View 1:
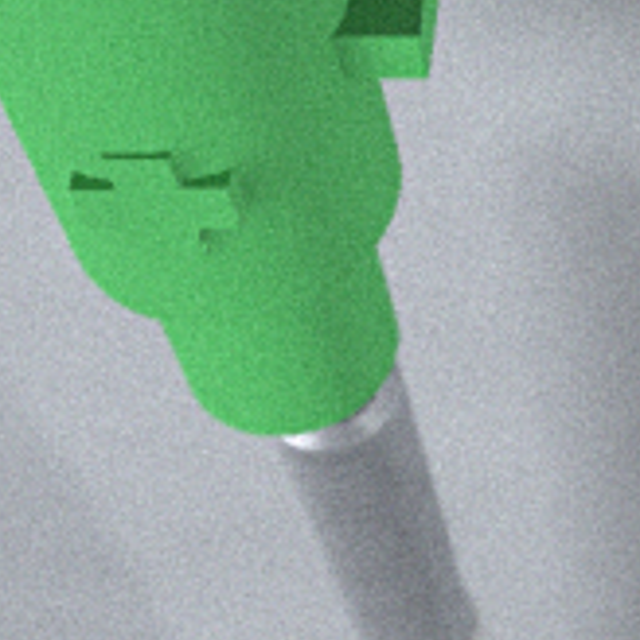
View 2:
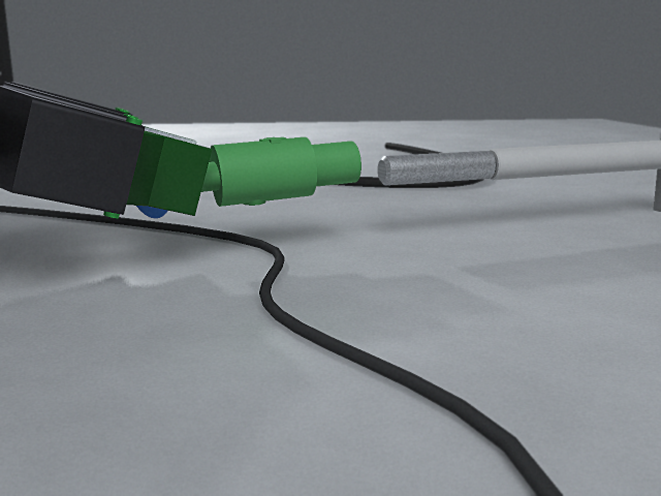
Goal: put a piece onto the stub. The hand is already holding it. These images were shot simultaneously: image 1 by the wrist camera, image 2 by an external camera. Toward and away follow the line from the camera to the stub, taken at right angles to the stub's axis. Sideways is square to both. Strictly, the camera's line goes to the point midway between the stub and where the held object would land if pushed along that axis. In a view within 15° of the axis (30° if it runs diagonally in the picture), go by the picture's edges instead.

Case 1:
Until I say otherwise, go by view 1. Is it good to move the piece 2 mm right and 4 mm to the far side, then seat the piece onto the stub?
No. Tilt the piece's back end 3° to the near side, pivoting on its leading end. Then make that move, and guide it straight on.
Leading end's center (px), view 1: (293, 348)
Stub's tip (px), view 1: (327, 379)
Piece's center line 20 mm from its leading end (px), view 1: (230, 175)
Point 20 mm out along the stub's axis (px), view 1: (276, 234)
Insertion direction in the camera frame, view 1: [0.02, 0.55, 0.83]
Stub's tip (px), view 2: (381, 170)
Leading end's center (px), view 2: (353, 161)
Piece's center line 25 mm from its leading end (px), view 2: (290, 168)
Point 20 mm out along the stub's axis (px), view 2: (332, 173)
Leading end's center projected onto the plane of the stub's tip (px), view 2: (381, 160)
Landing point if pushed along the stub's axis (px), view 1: (322, 425)

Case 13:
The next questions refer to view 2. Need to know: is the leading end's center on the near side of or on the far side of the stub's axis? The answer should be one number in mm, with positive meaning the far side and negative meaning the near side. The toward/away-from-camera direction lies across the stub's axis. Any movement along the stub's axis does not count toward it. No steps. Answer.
-1

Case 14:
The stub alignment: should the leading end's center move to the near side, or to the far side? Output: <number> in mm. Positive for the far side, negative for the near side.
1
